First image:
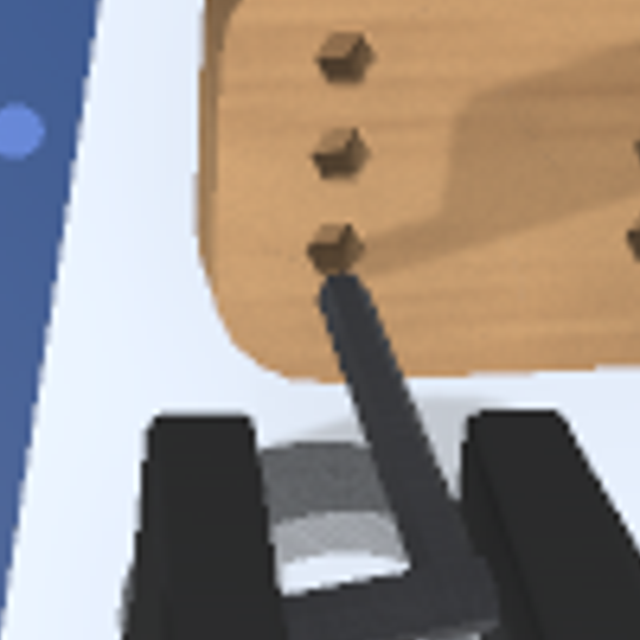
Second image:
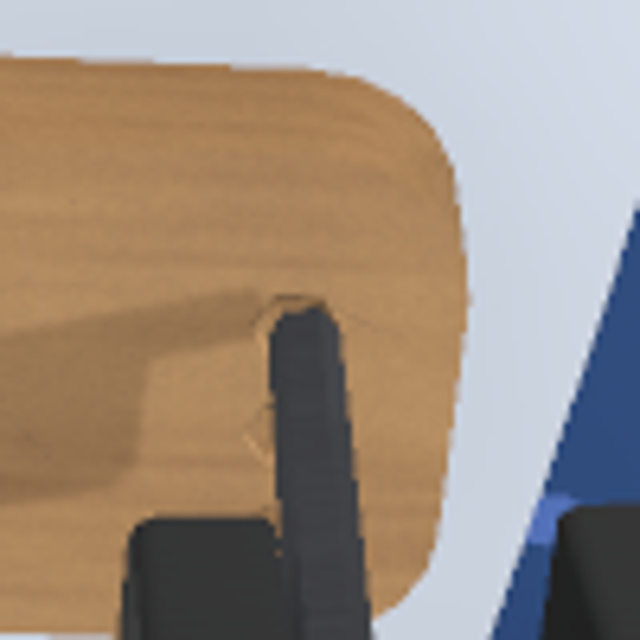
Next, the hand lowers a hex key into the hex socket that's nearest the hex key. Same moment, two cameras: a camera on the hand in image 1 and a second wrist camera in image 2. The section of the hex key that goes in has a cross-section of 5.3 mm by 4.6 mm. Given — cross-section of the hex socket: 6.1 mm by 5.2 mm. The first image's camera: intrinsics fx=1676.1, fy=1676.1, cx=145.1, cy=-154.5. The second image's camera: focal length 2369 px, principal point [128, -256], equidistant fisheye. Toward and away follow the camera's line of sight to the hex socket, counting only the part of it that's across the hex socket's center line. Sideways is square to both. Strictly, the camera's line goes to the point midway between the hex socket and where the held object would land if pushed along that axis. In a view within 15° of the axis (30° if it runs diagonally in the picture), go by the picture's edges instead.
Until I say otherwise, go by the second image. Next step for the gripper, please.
Swing the hex key's back end 3 degrees away from the camera, pivoting on its tip. Roll it 10 degrees clockwise, as seen from its back end. Move the hex key 1 mm left and 3 mm away from the camera. Then push it straight in.
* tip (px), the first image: [341, 291]
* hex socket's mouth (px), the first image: [336, 249]
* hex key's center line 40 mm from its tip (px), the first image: [449, 578]
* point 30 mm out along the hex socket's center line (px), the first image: [418, 417]
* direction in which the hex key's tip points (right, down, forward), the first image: [-0.10, -0.30, 0.95]
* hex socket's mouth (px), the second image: [294, 327]
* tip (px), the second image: [303, 333]
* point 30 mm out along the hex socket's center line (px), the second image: [303, 605]
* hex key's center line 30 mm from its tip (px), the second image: [326, 599]
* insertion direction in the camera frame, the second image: [0.04, -0.39, 0.92]
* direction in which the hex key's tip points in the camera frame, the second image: [0.02, -0.33, 0.94]
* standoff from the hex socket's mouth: 4 mm
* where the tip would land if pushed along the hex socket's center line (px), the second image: [302, 300]
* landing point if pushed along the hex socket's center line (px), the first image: [331, 271]
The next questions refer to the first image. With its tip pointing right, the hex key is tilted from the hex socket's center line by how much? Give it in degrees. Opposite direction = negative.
3
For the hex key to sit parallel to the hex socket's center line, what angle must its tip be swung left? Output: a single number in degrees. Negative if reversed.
3
